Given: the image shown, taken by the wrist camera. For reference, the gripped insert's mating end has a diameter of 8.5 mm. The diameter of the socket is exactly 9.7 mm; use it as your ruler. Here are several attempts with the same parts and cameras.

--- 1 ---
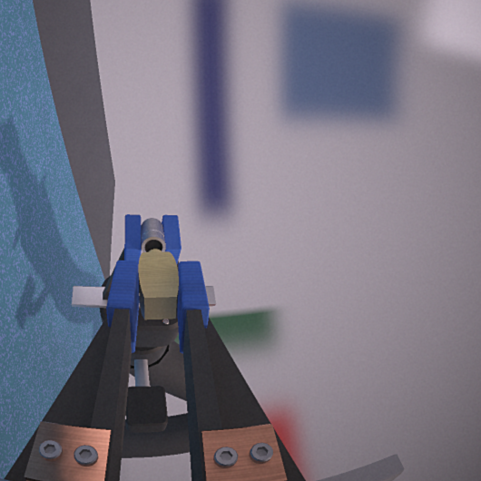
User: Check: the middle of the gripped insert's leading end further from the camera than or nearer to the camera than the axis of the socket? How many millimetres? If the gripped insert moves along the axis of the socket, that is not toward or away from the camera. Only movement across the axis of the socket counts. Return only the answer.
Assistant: 0.1 mm nearer
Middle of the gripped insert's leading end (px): (155,255)
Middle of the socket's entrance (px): (153,247)
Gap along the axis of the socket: 8.9 mm

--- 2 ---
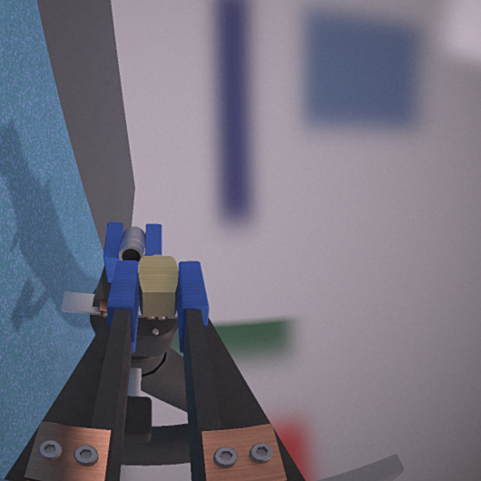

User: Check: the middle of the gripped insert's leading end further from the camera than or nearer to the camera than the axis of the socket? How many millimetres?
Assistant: 0.2 mm further
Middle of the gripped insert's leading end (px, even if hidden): (157,261)
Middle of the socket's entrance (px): (131,256)
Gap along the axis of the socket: 2.0 mm

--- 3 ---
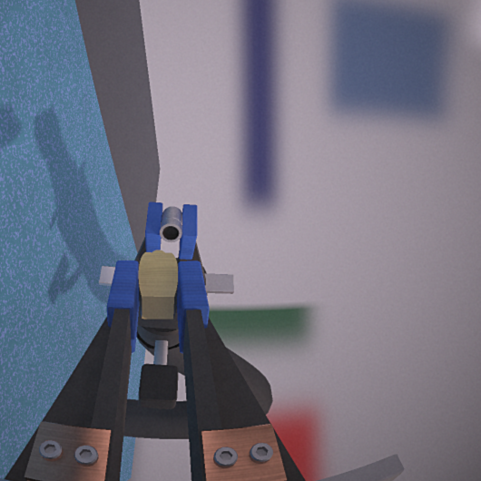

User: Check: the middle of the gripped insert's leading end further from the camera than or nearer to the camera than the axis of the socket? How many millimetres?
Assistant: 1.7 mm nearer
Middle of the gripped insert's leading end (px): (158,256)
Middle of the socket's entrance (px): (170,233)
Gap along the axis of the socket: 28.1 mm

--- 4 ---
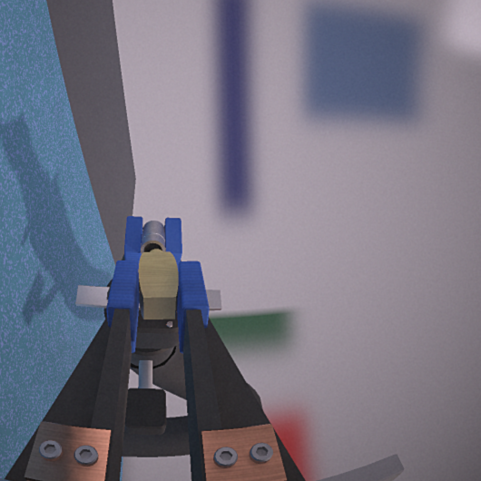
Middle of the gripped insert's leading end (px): (156,255)
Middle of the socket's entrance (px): (153,251)
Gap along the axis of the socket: 4.7 mm

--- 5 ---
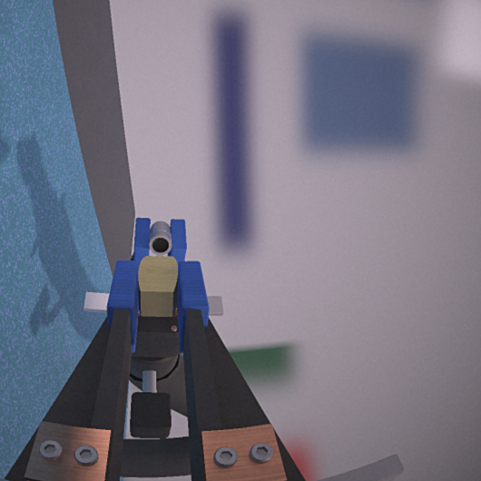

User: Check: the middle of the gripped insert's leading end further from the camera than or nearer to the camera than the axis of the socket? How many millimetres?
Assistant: 0.4 mm nearer
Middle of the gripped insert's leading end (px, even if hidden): (159,262)
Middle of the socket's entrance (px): (160,245)
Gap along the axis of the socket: 21.9 mm

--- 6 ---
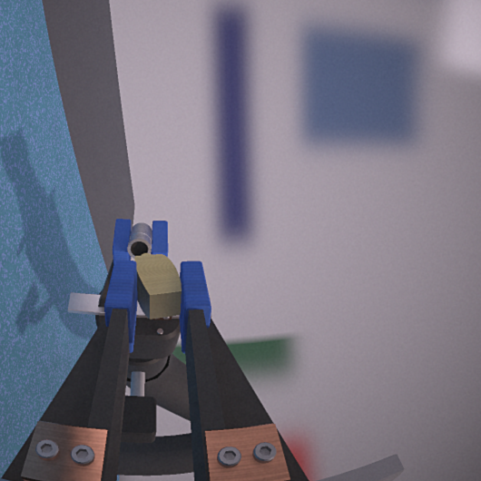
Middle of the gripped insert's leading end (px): (145,260)
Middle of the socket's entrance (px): (139,249)
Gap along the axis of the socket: 12.4 mm

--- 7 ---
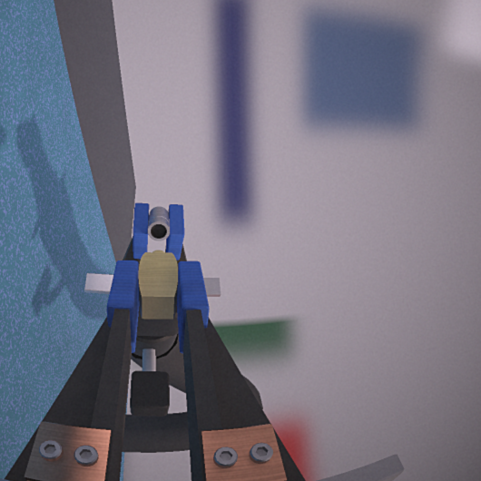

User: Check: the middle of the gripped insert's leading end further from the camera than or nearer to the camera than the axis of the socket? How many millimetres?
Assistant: 0.0 mm
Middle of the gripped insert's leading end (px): (158,256)
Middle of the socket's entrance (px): (158,231)
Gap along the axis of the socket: 28.8 mm

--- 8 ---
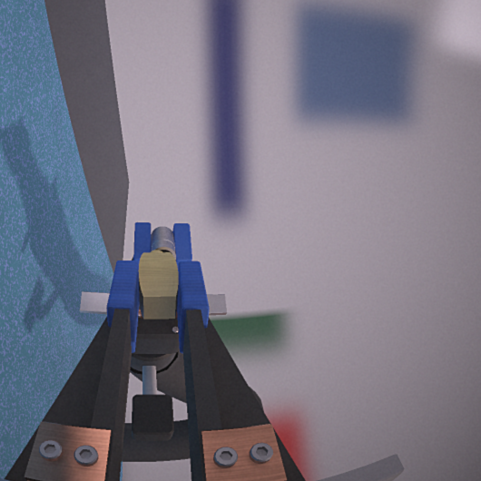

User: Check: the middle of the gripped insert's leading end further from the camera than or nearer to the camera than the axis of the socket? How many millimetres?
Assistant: 1.5 mm nearer
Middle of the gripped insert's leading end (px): (156,256)
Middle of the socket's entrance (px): (163,257)
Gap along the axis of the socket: 1.2 mm
